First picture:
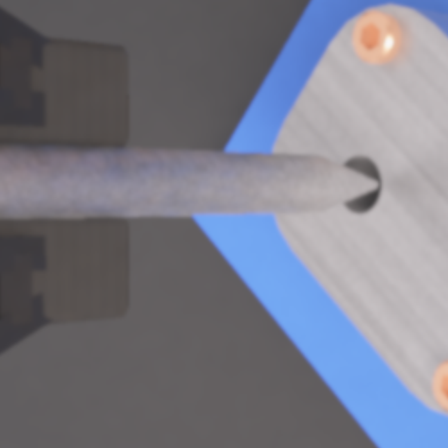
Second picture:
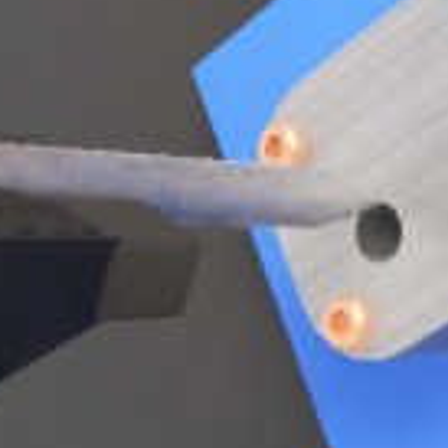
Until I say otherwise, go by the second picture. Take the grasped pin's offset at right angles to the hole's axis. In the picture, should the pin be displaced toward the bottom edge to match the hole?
Yes

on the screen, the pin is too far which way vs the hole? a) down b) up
b

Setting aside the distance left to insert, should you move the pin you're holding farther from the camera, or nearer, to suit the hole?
Farther
